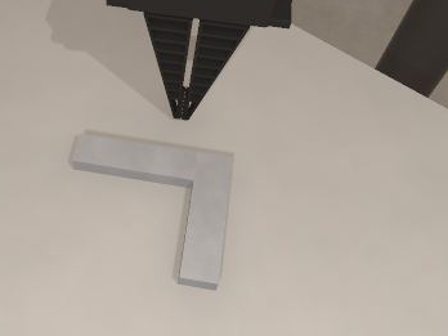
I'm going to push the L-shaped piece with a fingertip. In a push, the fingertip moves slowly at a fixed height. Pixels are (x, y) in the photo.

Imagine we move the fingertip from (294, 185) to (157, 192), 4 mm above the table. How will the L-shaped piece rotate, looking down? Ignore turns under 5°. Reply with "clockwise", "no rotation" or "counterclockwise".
no rotation
